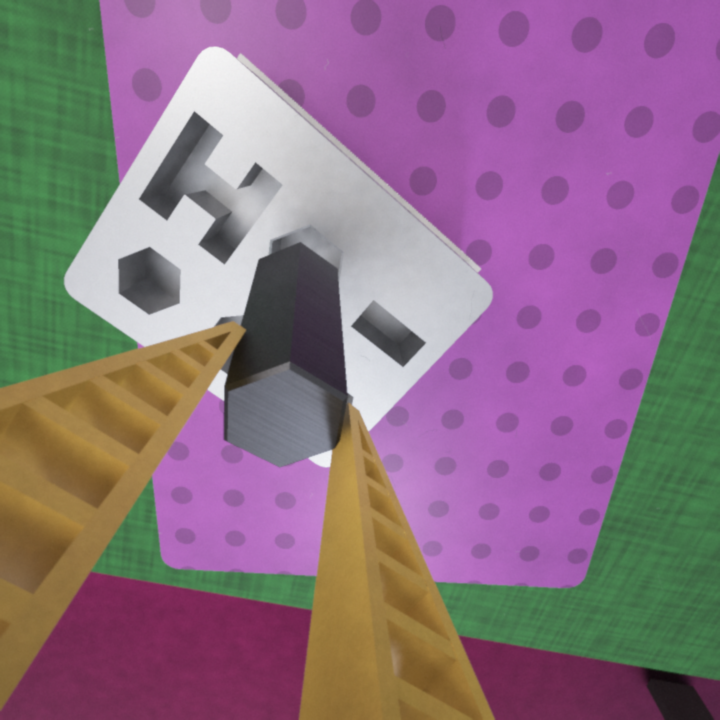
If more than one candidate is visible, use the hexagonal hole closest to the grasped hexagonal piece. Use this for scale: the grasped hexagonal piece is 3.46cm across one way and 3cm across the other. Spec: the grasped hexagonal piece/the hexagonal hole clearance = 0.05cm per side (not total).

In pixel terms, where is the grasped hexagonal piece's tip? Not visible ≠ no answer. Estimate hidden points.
[296, 283]
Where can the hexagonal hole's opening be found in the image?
[304, 267]
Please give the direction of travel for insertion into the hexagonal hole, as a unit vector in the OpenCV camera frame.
[0.00, -0.38, 0.92]
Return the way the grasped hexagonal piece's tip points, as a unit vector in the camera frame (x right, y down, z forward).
[-0.07, -0.55, 0.83]
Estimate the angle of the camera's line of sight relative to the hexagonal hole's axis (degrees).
13°
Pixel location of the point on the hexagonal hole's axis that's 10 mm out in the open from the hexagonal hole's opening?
[302, 272]
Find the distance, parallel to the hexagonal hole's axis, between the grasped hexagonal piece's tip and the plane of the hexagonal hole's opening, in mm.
Unclear when looking along the axis: probably 24 to 48 mm. A side view would help.
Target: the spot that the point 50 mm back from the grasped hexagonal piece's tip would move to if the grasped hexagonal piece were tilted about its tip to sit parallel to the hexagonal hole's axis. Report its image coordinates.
[277, 322]
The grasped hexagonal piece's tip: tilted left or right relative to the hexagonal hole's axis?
Left
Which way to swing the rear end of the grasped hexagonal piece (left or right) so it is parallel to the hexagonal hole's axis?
Left
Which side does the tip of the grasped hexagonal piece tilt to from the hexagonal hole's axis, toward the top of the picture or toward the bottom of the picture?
Up
